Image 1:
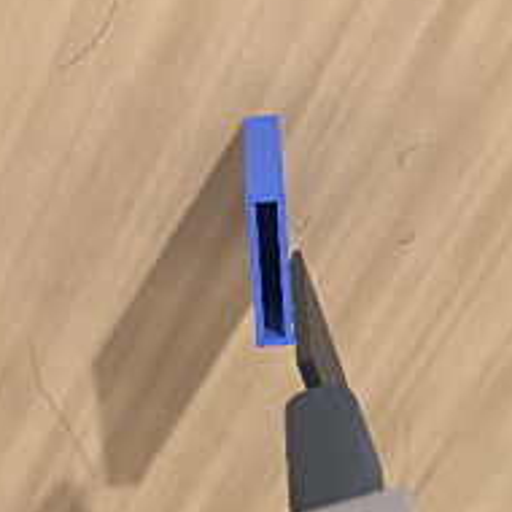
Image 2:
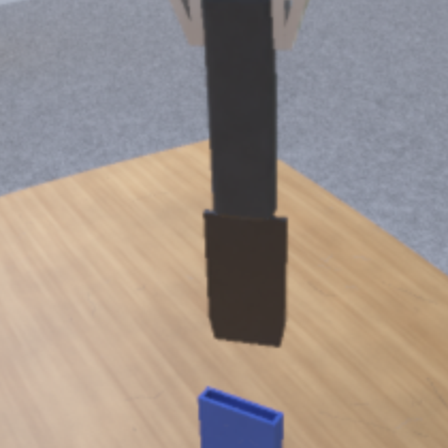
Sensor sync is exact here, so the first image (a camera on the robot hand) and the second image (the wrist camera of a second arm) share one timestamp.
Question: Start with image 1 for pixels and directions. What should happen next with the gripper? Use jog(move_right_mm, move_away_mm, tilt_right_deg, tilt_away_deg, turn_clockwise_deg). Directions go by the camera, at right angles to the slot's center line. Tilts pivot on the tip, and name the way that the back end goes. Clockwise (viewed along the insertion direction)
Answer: jog(-6.8, 0.8, 0, 0, 16)
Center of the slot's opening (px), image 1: [270, 271]
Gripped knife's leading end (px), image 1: [317, 307]
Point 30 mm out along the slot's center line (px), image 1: [274, 347]
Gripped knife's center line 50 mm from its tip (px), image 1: [336, 467]
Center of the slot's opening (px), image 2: [240, 405]
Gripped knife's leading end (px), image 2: [247, 342]
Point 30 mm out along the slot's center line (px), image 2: [238, 324]
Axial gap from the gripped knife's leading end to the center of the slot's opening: 18.8 mm
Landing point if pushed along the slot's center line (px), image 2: [248, 391]
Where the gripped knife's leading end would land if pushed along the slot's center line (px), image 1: [312, 263]
